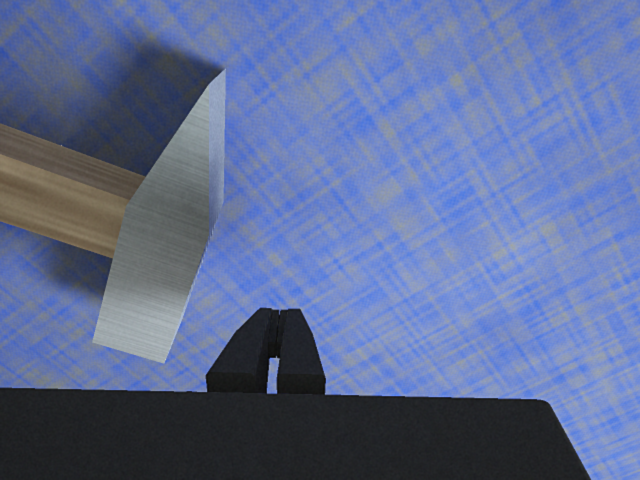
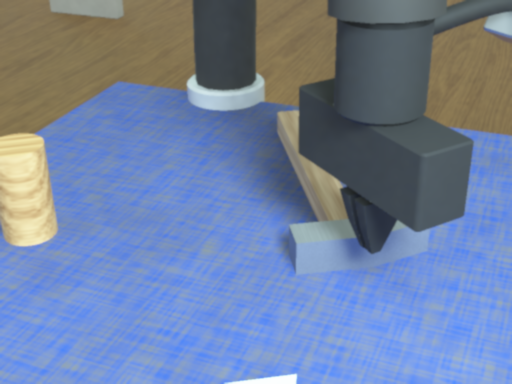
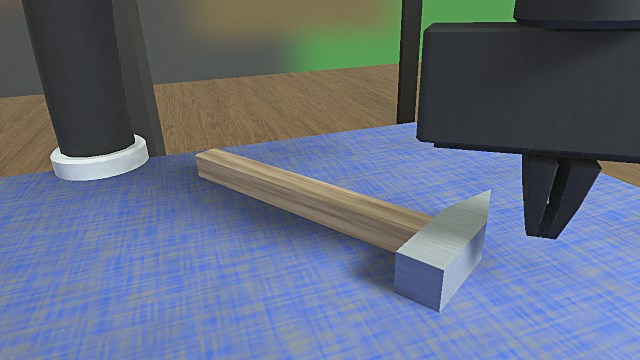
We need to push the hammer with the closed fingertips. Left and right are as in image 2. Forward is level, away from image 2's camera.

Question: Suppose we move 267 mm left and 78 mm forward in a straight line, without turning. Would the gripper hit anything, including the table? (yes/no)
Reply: yes
